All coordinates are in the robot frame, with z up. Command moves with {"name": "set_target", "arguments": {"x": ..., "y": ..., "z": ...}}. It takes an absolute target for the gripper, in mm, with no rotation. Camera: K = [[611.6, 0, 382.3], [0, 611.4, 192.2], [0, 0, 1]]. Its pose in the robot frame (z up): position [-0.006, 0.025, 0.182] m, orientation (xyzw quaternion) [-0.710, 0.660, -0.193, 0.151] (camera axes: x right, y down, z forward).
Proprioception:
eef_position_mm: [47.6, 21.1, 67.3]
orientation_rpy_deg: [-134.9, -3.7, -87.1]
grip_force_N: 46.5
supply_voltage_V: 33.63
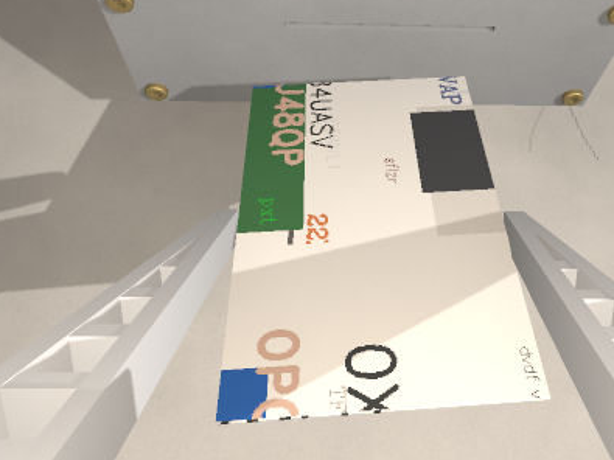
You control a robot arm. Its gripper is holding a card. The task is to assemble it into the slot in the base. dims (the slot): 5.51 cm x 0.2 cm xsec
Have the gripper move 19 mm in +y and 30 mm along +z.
{"name": "set_target", "arguments": {"x": 47.6, "y": 40.1, "z": 97.3}}
